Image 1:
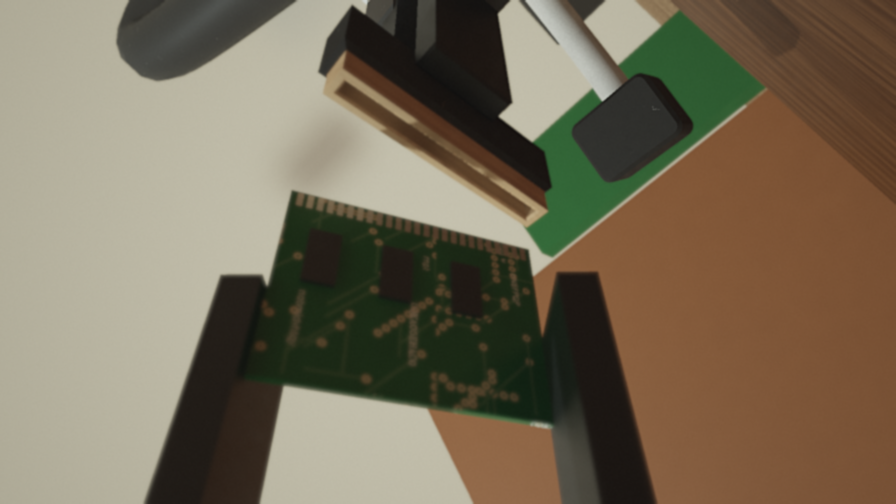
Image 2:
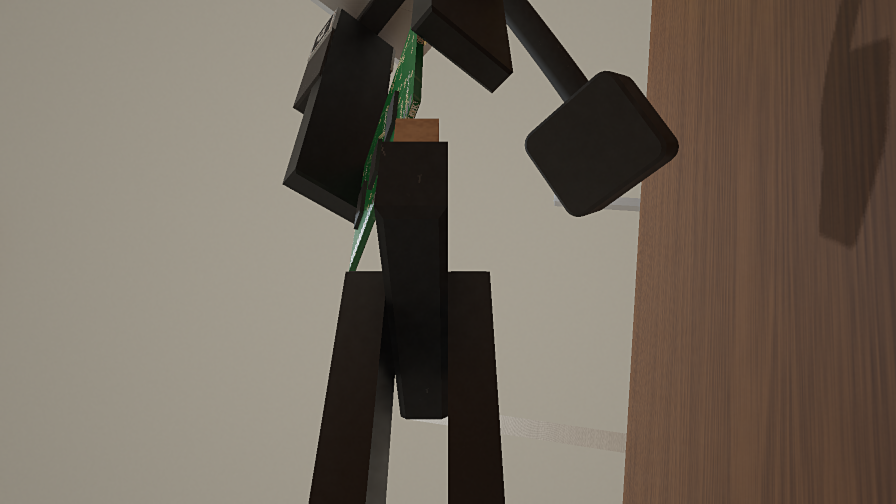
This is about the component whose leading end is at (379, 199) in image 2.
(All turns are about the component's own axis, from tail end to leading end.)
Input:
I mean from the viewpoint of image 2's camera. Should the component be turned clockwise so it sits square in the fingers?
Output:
yes

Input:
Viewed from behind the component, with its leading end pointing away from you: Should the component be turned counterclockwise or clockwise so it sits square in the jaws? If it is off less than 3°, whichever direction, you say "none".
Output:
counterclockwise

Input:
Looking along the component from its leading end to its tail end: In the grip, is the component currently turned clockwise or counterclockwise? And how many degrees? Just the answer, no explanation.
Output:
20° counterclockwise

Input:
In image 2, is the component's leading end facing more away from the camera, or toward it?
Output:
toward
